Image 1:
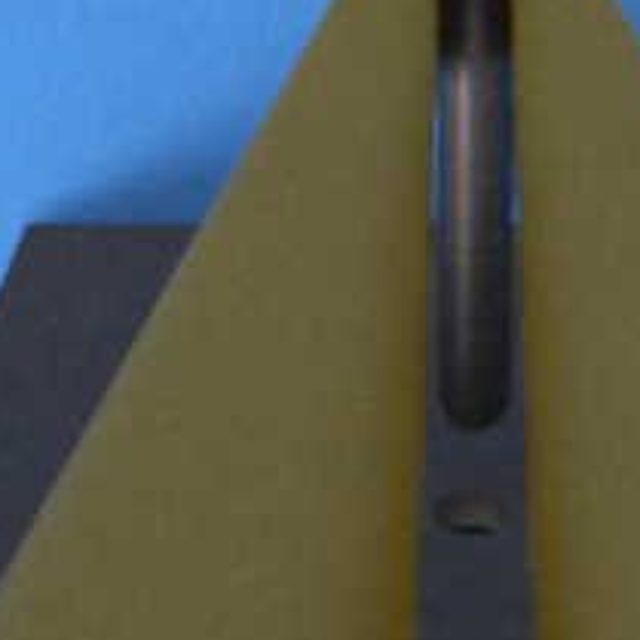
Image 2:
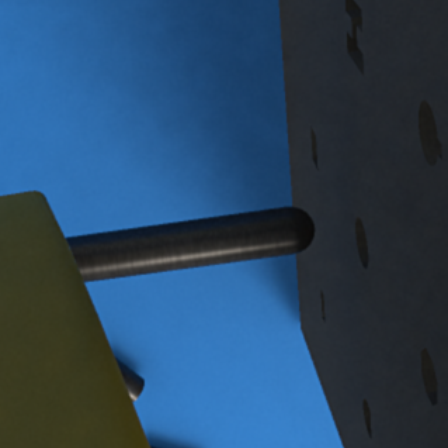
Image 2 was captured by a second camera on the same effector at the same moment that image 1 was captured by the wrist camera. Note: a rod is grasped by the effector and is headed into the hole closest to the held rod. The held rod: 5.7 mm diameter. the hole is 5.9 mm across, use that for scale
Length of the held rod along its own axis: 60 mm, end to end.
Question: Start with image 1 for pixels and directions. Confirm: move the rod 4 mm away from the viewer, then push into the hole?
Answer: No. That move goes the wrong way. Shift the rod 4 mm toward the viewer. Then push it straight in.
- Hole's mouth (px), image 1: (471, 511)
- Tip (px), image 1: (474, 425)
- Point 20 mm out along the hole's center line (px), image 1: (470, 268)
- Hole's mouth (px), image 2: (361, 242)
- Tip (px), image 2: (314, 227)
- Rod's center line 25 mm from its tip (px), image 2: (101, 256)
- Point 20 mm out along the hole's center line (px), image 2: (184, 267)
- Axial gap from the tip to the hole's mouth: 4 mm
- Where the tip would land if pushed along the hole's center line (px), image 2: (352, 221)
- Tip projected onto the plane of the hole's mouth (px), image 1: (474, 476)
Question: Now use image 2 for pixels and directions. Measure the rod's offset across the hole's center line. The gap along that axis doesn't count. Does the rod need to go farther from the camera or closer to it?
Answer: Closer to the camera, by 4 mm.
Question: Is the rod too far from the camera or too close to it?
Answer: Too far from the camera, by 4 mm.
